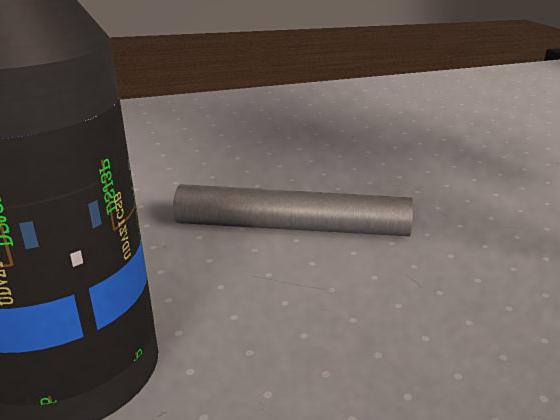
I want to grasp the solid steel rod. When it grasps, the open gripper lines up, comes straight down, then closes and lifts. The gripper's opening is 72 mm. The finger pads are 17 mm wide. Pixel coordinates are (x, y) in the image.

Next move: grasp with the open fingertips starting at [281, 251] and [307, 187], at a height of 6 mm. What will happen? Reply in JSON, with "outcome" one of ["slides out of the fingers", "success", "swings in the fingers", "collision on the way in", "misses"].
{"outcome": "success"}
